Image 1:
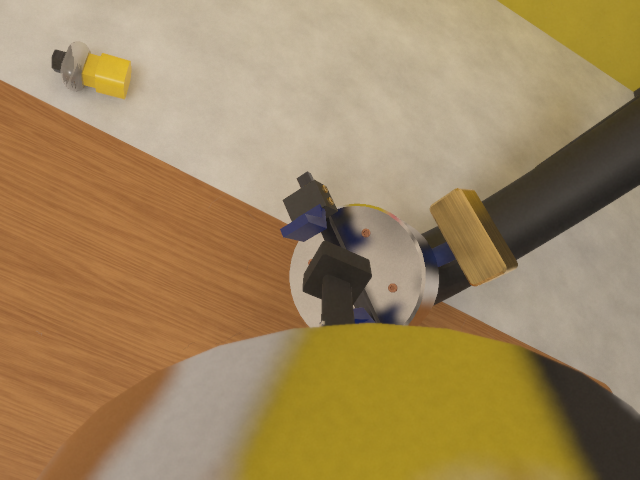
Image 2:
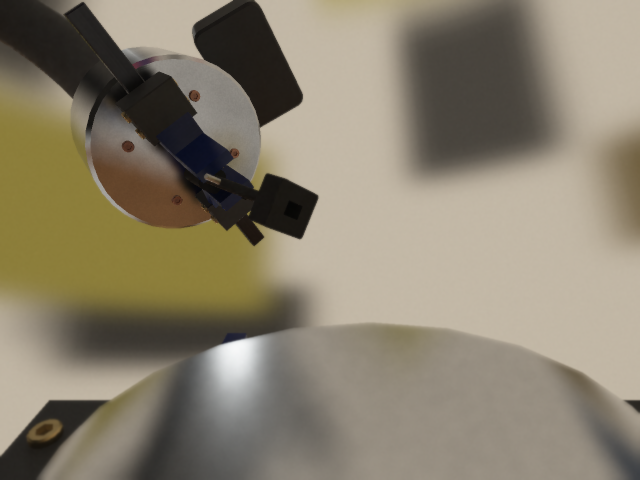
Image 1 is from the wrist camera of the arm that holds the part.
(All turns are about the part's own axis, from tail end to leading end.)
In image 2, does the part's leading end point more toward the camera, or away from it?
Toward

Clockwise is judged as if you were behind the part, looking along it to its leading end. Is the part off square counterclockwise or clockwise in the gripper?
Clockwise

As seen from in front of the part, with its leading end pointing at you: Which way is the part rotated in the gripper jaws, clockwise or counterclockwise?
Counterclockwise
